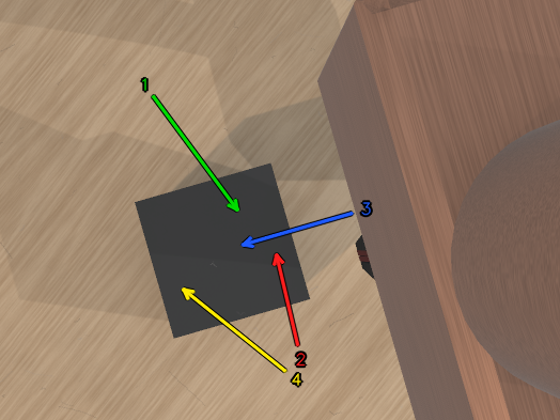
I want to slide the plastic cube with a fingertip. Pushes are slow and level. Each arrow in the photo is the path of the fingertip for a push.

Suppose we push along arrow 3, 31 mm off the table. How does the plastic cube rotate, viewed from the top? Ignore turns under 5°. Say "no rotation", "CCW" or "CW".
no rotation
